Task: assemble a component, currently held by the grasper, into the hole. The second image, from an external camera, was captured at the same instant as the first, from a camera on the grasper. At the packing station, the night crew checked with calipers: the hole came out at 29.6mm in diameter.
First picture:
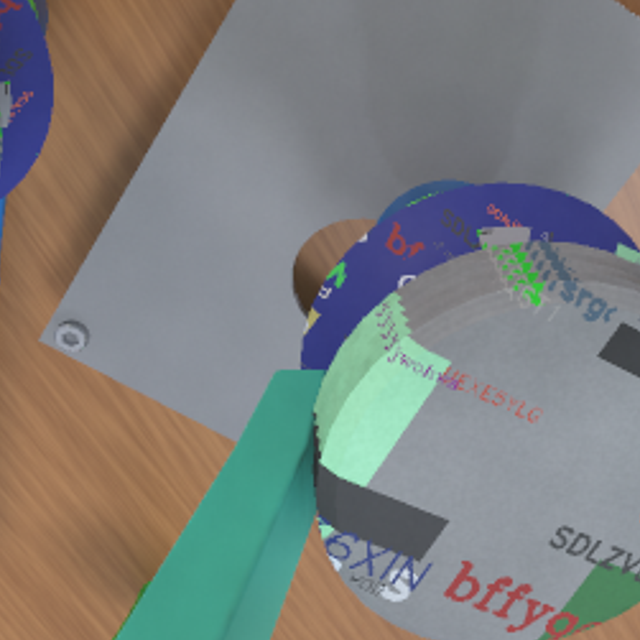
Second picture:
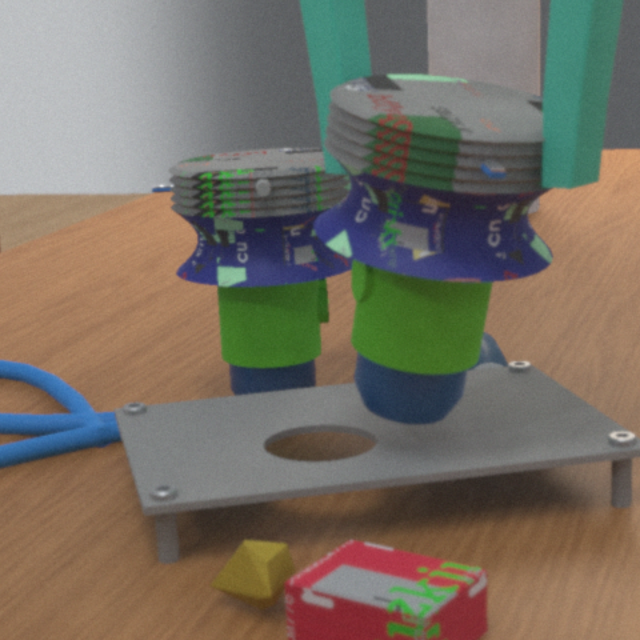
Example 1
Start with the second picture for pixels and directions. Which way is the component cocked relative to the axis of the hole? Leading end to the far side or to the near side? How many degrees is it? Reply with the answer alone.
8° to the far side
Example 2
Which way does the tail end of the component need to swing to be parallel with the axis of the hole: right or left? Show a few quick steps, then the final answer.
Leading end at [405, 405]
50 mm back along its center line: [435, 219]
If it were straight, that would be at [399, 211]
The difference has a component of 34.3 px right
At about 4.14 px/mm, that's 34.3 / 4.14 = 8.3 mm
Its tail end leans asin(8.3 / 50) = 10° that way, so its leading end points left
=> Left
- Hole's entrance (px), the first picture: [363, 283]
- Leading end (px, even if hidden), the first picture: [438, 236]
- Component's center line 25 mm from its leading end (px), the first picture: [462, 295]
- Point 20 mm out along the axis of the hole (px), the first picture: [352, 332]
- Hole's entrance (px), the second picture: [320, 442]
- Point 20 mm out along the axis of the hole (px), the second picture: [316, 368]
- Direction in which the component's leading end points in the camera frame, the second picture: [-0.08, 0.90, 0.42]
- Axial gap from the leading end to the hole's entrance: 9.3 mm
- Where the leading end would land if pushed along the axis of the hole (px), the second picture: [406, 439]
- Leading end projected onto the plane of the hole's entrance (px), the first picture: [440, 216]
